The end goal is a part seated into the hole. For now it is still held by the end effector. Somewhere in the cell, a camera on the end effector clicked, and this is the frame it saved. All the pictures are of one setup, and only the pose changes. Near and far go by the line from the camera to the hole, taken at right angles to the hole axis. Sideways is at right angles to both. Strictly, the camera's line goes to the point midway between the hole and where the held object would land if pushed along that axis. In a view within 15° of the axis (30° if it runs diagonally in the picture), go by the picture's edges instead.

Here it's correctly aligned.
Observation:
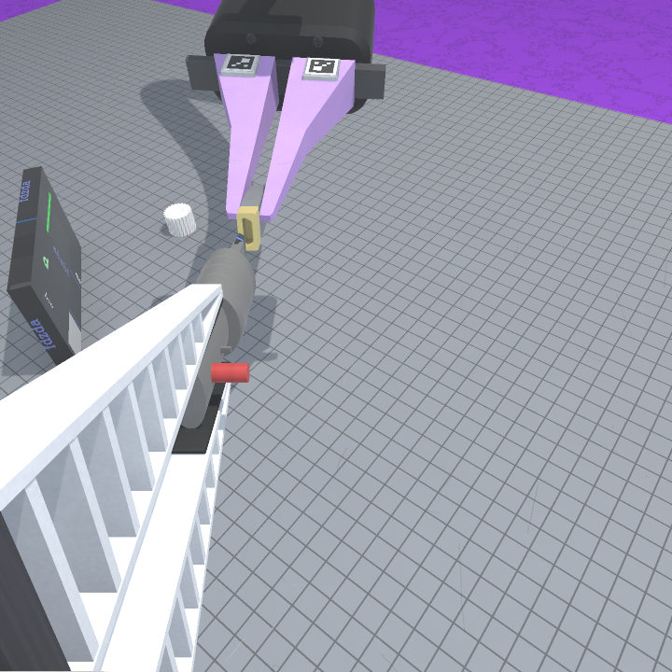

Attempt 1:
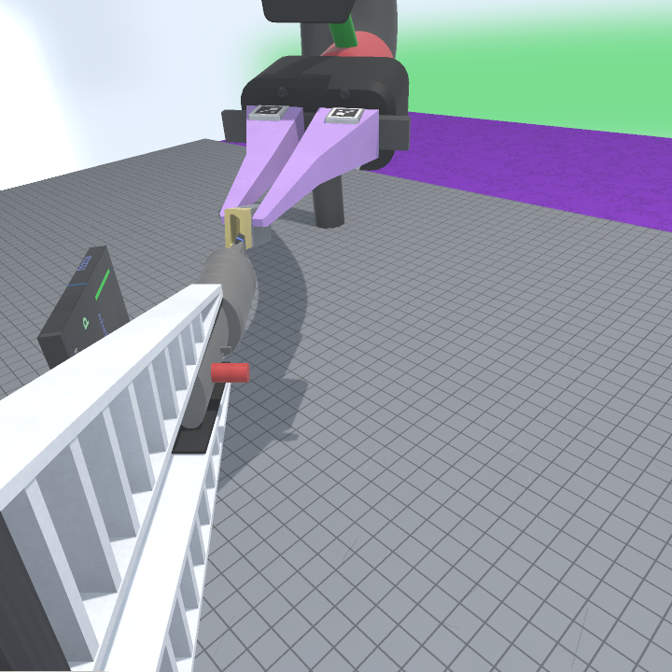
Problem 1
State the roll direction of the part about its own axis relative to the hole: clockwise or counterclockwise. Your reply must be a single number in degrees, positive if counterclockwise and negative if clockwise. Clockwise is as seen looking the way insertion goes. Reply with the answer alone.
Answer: 0
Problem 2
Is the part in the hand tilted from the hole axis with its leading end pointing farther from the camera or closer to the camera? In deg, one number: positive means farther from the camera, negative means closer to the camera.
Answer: 3
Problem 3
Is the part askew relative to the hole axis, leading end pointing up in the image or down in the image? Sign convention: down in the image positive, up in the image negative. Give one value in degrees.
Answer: -17
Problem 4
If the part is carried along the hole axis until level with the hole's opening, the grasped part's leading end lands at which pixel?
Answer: (244, 244)

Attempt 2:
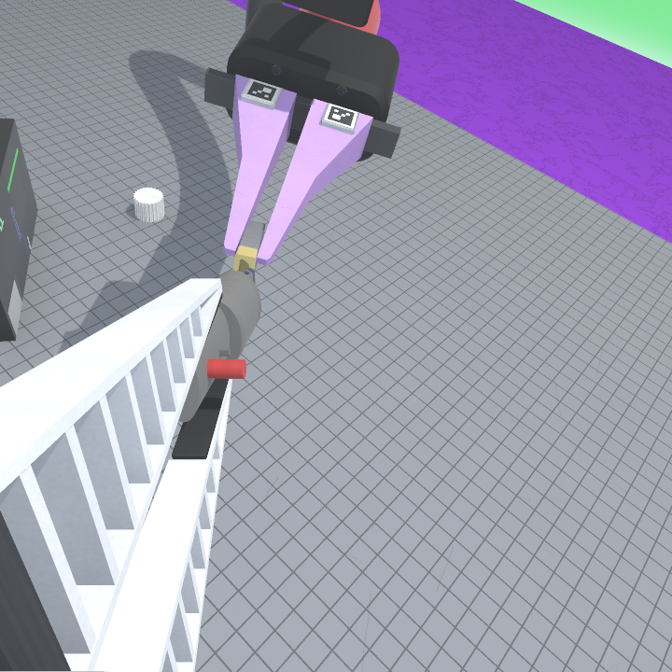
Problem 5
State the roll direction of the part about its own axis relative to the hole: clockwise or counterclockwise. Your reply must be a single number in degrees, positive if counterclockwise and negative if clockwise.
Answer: 14
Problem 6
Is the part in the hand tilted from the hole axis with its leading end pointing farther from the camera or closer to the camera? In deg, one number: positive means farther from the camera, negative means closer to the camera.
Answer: 9
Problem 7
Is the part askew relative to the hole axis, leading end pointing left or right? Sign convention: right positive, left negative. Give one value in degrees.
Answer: 6
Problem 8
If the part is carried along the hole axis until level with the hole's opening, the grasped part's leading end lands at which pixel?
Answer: (253, 274)

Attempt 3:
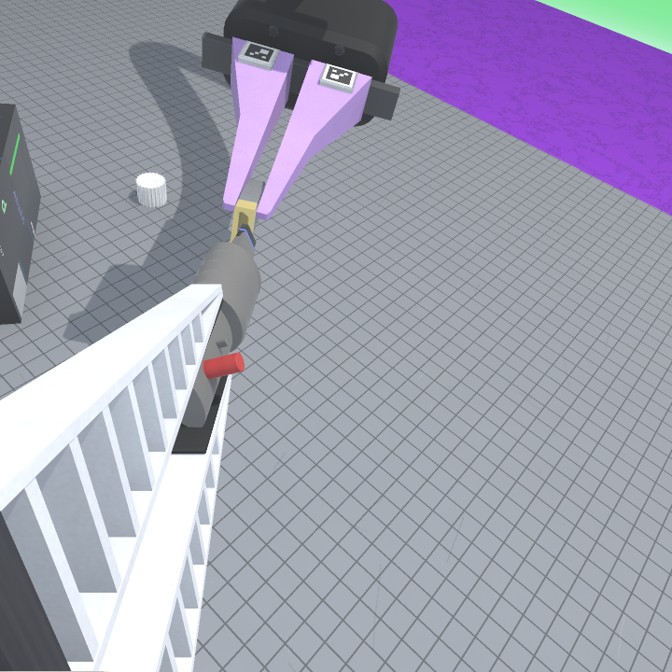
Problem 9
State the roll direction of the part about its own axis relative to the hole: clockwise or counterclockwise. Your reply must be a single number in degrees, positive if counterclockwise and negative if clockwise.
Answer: 30
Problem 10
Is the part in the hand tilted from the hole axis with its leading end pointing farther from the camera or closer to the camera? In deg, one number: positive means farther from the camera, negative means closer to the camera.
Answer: -4
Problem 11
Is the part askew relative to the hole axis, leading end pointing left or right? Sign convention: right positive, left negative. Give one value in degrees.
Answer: 1
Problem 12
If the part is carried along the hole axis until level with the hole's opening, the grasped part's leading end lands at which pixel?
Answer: (253, 224)

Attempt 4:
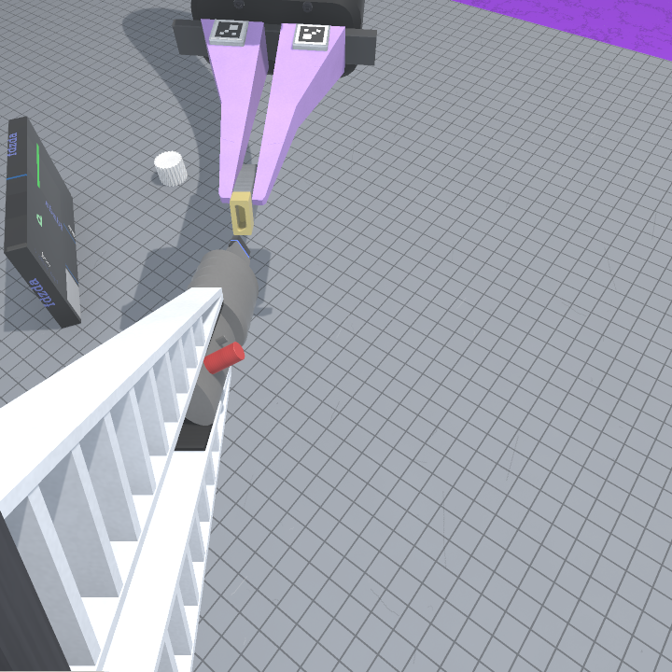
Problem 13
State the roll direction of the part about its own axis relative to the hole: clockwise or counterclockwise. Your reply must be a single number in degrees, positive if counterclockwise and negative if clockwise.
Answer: 29
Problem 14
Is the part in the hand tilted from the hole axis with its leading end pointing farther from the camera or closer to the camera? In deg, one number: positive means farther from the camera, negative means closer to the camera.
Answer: 7
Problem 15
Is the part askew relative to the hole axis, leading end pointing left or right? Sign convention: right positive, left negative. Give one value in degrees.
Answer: 3
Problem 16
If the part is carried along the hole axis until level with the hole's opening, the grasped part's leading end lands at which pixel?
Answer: (249, 216)

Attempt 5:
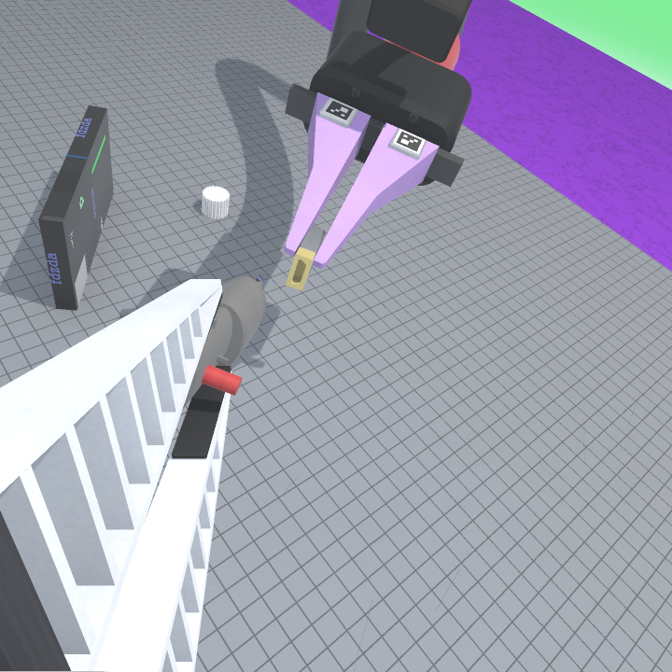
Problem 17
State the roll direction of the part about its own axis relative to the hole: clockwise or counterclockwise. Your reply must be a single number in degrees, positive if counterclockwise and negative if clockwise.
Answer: -1
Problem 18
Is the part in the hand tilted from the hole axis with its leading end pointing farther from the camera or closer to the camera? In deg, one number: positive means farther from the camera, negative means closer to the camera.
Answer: 10
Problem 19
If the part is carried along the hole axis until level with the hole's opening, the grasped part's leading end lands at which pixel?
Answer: (273, 263)

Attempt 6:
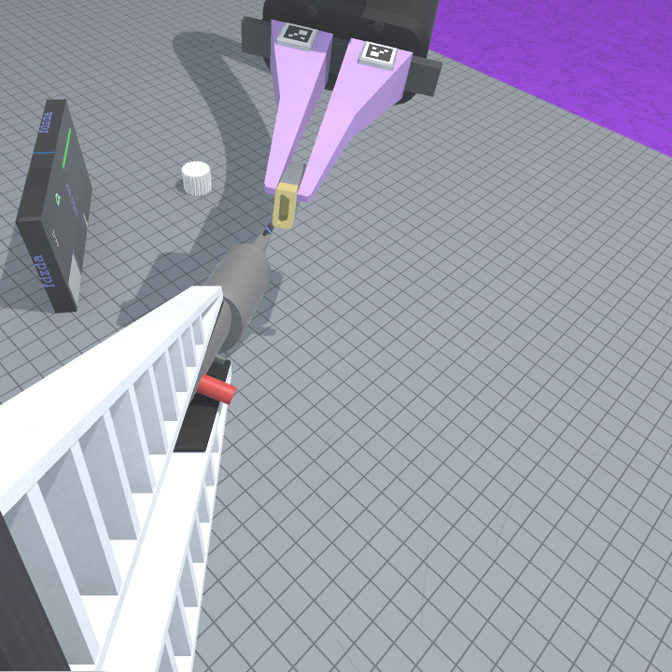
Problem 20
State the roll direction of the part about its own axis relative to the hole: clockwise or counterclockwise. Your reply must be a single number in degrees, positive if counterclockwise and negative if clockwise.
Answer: -14
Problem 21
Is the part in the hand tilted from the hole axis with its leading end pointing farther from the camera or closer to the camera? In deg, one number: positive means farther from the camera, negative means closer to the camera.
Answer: -4
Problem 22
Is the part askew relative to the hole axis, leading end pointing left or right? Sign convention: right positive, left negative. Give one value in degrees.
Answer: 4
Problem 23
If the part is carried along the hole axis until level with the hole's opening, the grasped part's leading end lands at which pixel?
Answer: (275, 218)
